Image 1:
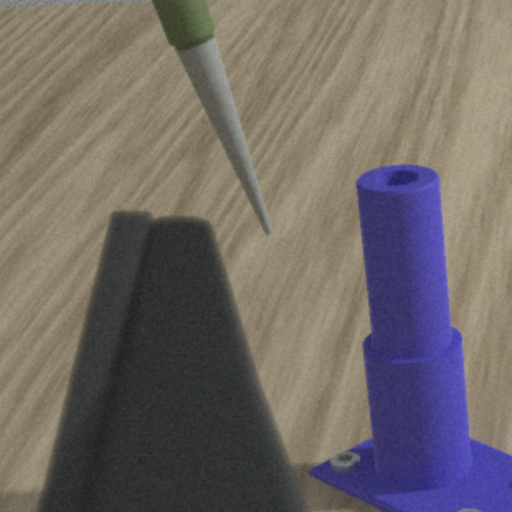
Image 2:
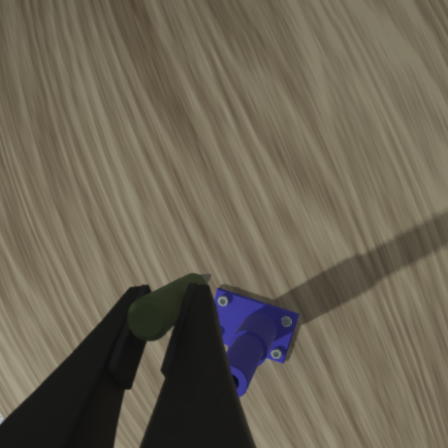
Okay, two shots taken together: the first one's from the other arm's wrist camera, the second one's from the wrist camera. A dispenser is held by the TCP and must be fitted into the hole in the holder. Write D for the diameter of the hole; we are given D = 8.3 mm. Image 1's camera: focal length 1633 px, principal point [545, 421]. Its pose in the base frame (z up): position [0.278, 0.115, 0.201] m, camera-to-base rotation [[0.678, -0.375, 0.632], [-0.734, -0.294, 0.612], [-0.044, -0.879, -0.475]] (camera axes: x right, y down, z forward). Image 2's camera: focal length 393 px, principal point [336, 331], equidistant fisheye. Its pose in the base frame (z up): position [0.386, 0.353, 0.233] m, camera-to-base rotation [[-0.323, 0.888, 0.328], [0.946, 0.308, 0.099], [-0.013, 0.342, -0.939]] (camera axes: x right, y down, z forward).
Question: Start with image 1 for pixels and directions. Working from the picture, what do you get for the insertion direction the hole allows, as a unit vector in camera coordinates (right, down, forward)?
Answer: [0.04, 0.88, 0.47]
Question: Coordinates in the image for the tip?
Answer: [269, 233]
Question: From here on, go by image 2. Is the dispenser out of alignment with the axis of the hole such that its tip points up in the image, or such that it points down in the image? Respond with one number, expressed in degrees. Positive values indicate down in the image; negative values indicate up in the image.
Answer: 6
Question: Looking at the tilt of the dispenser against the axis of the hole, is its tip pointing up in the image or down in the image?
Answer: down
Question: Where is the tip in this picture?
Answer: [209, 275]
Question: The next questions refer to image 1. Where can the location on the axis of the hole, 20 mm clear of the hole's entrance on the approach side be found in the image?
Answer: [387, 72]
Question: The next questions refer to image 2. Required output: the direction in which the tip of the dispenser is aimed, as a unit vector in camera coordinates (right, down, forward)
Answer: [-0.18, -0.23, 0.96]
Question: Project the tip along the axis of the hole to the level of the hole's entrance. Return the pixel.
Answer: [215, 271]
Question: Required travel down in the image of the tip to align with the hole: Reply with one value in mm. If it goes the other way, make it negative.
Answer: 44.7
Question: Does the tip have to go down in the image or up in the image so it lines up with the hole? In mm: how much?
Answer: 44.7 mm down
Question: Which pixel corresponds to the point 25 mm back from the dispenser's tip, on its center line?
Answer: [198, 283]
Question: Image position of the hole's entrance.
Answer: [229, 382]
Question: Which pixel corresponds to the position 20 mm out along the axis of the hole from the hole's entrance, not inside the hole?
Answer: [215, 408]
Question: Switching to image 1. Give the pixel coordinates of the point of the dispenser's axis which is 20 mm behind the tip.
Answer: [224, 119]
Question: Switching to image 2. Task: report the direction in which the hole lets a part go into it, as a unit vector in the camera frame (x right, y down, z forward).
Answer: [0.01, -0.34, 0.94]
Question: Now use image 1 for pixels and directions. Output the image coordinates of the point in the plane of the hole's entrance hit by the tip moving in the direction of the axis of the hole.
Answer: [274, 268]
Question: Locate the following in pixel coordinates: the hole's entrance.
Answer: [397, 177]
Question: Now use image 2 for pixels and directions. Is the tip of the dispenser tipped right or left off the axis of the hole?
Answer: left
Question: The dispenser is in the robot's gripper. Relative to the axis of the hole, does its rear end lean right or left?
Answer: right
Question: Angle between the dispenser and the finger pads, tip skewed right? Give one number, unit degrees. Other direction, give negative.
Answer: -11
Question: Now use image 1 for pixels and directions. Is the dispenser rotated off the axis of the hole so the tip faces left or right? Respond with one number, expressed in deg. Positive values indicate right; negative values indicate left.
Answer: 13
